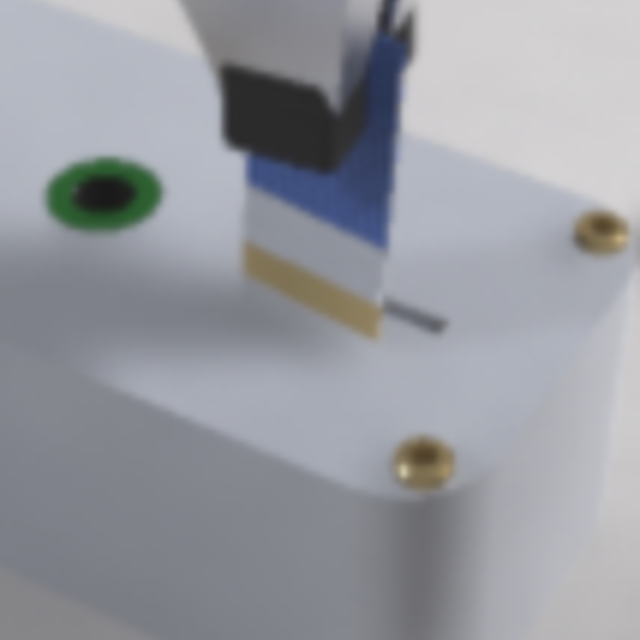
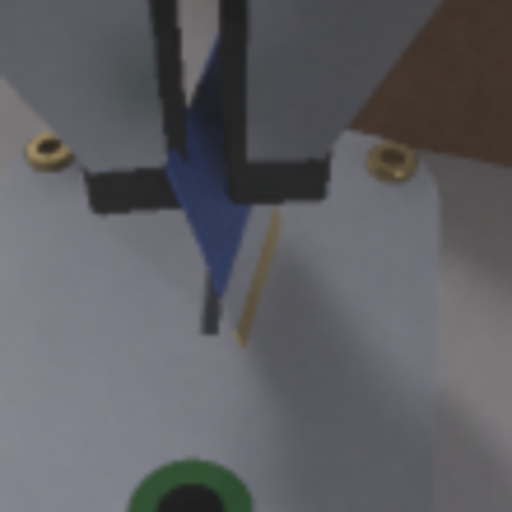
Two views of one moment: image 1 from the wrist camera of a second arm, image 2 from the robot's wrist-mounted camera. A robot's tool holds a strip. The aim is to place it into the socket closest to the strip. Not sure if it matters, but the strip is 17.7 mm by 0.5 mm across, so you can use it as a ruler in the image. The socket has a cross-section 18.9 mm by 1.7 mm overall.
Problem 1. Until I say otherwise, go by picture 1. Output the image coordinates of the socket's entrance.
[360, 295]
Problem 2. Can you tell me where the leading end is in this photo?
[308, 306]
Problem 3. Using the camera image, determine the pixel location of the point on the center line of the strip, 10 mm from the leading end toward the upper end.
[315, 216]
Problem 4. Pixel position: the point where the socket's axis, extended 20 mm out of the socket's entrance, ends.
[359, 130]
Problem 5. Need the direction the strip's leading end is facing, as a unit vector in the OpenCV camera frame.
[-0.11, 0.76, 0.64]
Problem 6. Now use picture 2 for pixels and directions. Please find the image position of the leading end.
[261, 284]
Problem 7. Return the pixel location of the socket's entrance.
[217, 265]
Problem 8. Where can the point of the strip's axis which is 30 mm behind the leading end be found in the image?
[194, 97]
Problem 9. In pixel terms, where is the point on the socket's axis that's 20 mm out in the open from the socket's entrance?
[211, 146]
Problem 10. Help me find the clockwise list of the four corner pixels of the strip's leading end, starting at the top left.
[277, 224], [282, 225], [245, 348], [240, 347]
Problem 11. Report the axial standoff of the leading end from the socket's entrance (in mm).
1 mm
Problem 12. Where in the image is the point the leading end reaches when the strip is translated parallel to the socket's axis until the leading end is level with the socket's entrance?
[261, 288]
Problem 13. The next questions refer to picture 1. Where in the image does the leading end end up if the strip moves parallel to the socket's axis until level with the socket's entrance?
[309, 313]
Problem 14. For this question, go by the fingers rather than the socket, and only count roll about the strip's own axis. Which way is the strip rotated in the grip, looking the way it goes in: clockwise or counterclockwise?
clockwise
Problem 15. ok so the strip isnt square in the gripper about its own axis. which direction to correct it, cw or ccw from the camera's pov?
ccw
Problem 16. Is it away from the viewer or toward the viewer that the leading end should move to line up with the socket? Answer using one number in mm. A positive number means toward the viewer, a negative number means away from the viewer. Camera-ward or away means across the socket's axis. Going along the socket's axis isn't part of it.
-3
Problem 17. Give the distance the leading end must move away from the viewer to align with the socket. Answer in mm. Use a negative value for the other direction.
3
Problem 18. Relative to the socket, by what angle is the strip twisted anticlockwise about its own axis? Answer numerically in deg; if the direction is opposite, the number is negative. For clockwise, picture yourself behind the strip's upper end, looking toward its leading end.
-9
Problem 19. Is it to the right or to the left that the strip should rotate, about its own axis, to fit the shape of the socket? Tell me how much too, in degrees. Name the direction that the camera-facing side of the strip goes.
right, 9 deg
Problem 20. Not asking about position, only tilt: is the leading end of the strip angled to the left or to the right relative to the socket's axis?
left
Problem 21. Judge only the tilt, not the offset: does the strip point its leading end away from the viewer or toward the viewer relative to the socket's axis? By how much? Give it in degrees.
toward, 10 deg
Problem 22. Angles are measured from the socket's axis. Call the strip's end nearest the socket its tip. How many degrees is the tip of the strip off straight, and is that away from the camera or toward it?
10°, toward the camera
